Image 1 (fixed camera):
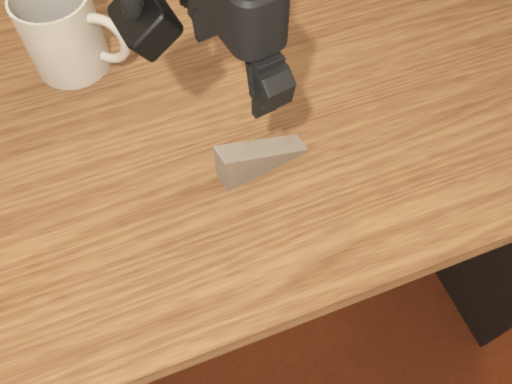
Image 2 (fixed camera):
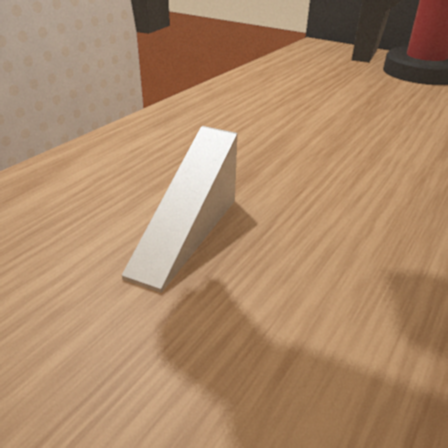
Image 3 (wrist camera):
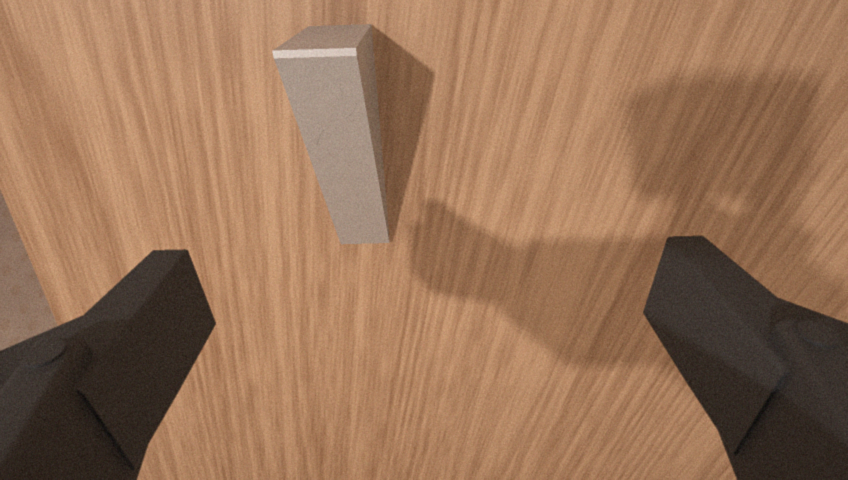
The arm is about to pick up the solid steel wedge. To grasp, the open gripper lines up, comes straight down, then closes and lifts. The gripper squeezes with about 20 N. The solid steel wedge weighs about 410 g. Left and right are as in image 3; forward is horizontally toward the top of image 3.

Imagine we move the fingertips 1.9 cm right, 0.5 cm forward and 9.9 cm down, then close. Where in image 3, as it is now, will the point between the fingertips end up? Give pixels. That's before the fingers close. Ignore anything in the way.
(474, 110)

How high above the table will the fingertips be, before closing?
0.7 cm

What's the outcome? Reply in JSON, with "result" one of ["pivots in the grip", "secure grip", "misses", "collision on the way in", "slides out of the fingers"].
{"result": "collision on the way in"}

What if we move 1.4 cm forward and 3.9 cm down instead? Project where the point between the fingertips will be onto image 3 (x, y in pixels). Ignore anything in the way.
(425, 146)

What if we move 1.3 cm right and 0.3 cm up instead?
(495, 292)
